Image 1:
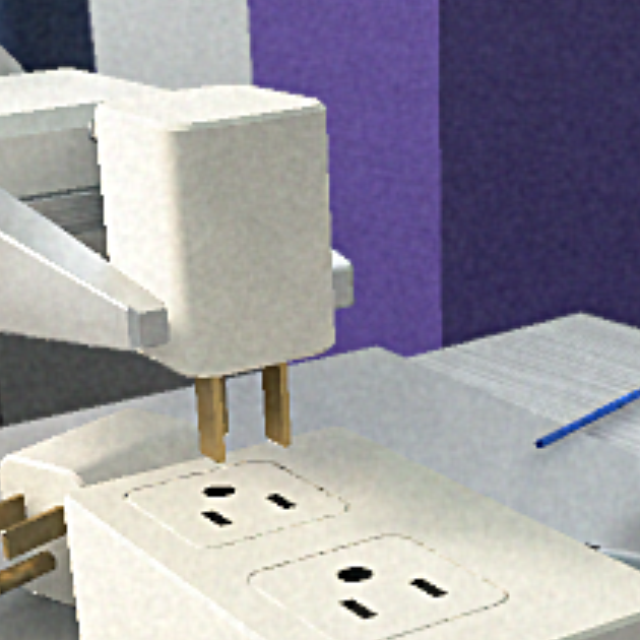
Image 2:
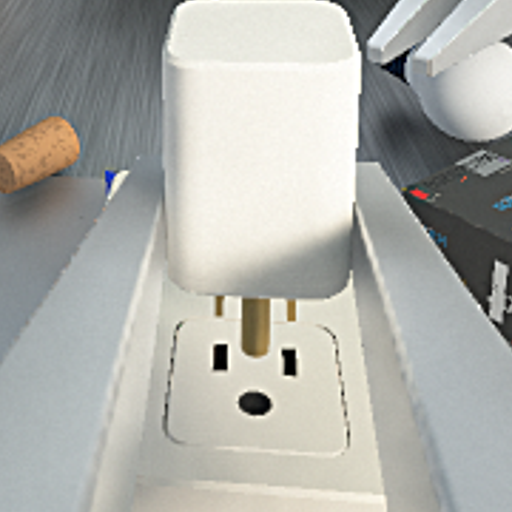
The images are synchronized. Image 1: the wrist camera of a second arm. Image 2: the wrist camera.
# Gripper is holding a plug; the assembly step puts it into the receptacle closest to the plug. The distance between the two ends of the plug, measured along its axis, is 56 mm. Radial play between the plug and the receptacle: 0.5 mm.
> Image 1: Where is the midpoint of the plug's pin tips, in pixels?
(231, 442)

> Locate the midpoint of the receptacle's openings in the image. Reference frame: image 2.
(254, 379)

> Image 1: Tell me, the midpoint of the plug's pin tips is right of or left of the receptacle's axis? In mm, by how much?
right, 0.2 mm

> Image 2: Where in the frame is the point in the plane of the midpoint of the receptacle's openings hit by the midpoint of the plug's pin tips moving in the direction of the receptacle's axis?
(254, 378)

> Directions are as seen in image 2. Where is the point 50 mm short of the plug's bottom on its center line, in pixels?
(258, 61)

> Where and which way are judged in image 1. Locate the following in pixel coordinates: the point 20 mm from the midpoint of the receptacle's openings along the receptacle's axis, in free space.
(226, 390)

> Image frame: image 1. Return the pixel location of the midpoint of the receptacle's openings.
(234, 501)

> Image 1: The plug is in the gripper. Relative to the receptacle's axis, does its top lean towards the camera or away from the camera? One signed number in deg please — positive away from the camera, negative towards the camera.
0

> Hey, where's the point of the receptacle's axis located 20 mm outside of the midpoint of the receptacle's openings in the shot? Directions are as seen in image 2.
(256, 283)

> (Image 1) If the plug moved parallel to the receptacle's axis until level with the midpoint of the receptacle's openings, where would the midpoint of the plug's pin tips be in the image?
(236, 501)

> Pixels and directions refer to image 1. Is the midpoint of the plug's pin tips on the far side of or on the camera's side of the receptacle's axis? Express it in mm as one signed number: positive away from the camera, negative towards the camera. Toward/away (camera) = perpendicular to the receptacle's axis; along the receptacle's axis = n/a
-0.1

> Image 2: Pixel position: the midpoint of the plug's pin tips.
(254, 327)

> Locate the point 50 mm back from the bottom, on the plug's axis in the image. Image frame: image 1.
(210, 141)
